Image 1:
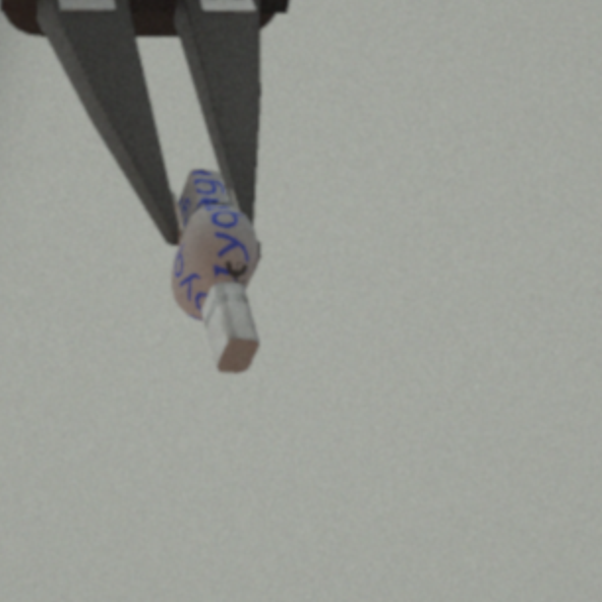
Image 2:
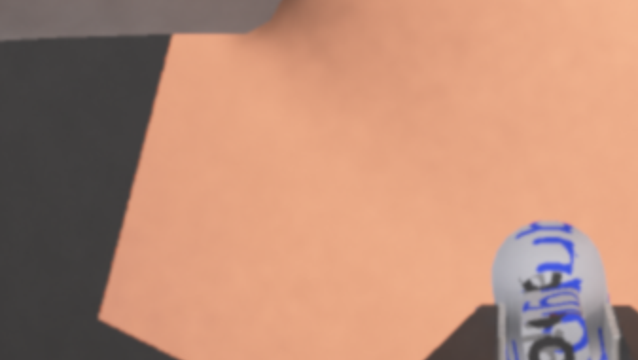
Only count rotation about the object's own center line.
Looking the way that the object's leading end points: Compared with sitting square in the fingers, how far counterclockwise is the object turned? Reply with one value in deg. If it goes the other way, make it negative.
10
